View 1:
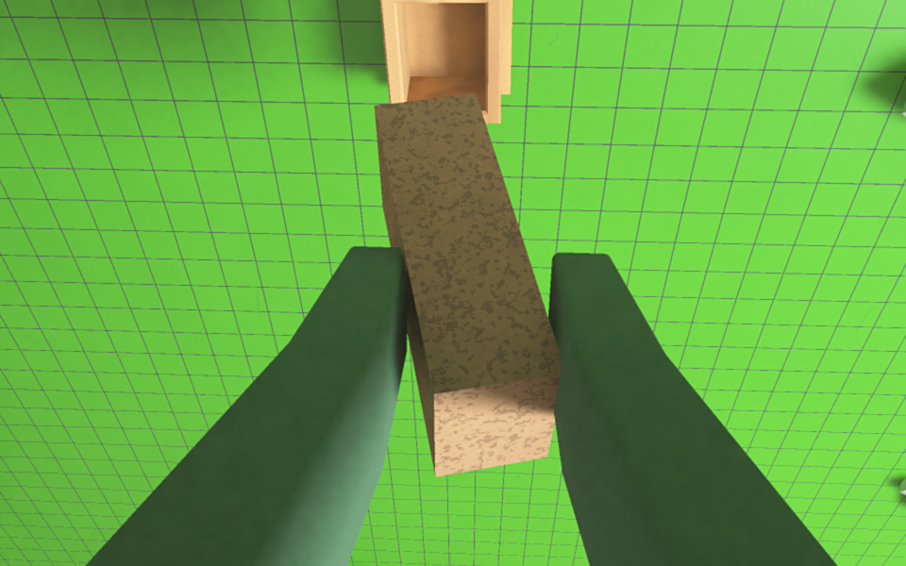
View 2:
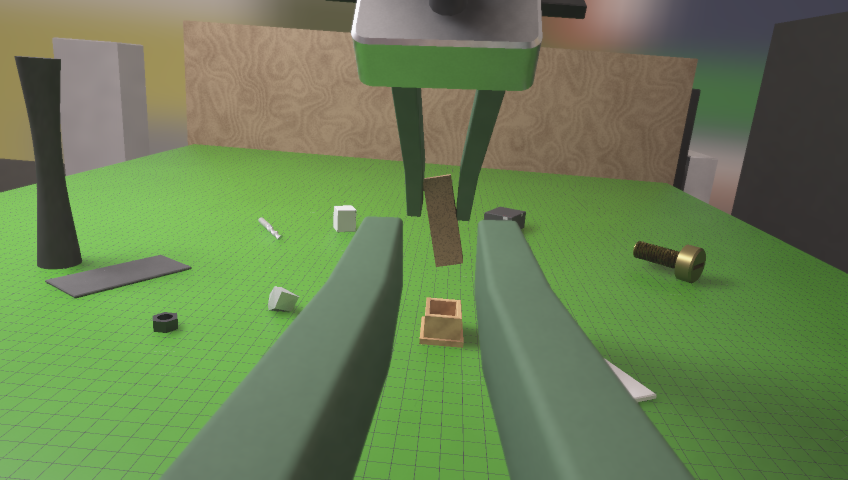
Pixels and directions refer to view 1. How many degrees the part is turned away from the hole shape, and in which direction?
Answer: 1.6° clockwise

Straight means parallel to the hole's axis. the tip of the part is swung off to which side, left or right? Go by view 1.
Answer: left

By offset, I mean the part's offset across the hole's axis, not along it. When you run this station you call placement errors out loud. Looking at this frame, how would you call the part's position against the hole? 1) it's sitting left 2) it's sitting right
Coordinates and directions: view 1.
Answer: 1

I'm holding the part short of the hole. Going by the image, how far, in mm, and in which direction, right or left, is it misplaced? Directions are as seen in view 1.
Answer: 1.2 mm, left

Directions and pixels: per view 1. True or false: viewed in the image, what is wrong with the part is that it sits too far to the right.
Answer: False

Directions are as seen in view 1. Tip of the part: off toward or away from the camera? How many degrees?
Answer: Toward, 6.2°
